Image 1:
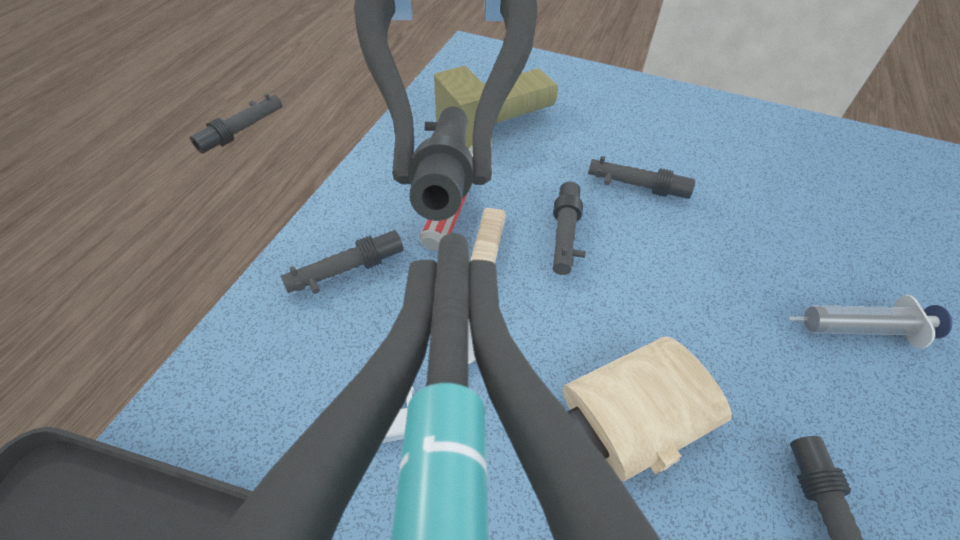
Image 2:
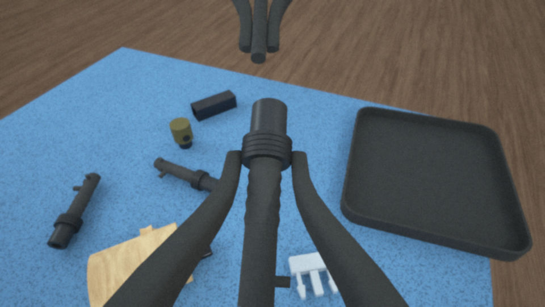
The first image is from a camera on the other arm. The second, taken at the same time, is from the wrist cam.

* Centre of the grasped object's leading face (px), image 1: (435, 197)
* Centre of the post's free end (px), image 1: (453, 245)
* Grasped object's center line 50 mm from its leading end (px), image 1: (448, 144)
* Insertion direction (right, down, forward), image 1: [0.02, 0.56, -0.83]
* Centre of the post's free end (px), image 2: (258, 58)
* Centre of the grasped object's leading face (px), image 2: (269, 107)
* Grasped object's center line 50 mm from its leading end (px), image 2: (262, 216)
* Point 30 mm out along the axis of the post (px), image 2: (255, 107)
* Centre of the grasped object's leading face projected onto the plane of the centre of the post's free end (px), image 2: (270, 60)
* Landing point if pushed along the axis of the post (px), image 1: (429, 249)

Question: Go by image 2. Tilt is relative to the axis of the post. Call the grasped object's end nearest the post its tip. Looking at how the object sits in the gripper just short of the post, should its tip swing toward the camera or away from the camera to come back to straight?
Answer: Its tip should swing 2° away from the camera.

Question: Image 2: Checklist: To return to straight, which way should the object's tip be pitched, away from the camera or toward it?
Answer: The tip should be pitched 2° away from the camera.

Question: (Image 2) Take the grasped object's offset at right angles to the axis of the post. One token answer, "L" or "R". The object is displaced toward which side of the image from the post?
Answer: R

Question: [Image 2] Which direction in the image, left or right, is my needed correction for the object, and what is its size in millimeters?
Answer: Left, 6 mm

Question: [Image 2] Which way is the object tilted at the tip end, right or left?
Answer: Right

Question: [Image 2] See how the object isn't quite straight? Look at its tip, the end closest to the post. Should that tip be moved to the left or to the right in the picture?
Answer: Left

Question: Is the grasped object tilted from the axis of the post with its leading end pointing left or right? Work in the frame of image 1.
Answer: Left
